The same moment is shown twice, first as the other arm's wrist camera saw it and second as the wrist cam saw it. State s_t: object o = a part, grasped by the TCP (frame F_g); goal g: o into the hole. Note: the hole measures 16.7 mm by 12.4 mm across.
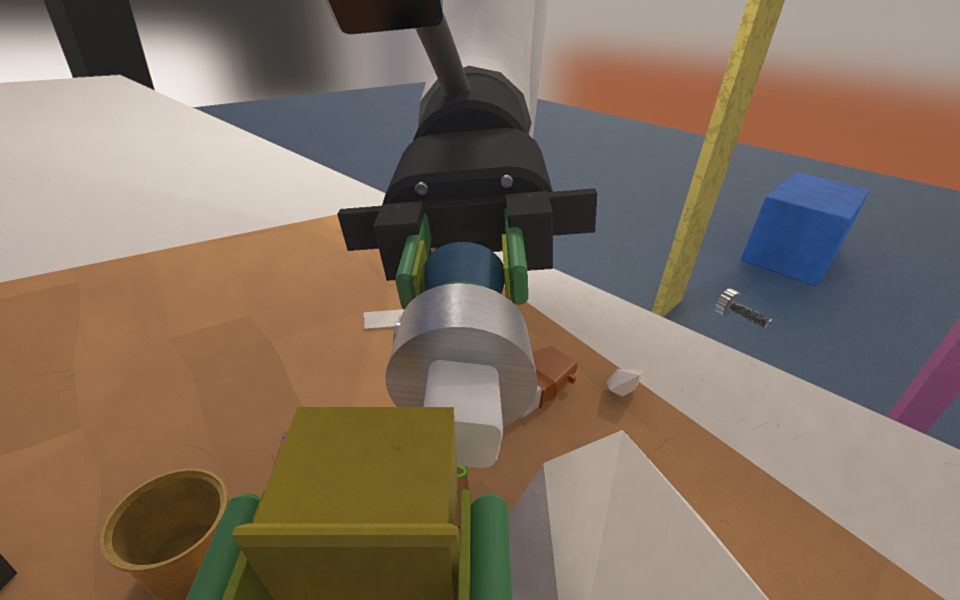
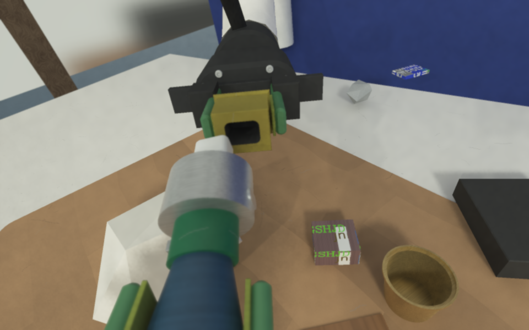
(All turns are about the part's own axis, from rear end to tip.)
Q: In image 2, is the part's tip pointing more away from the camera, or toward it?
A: away
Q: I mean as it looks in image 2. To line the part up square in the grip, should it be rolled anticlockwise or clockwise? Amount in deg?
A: 13° clockwise
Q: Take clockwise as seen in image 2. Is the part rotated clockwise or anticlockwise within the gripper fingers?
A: anticlockwise
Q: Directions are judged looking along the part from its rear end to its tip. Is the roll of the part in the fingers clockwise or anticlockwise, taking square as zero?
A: anticlockwise
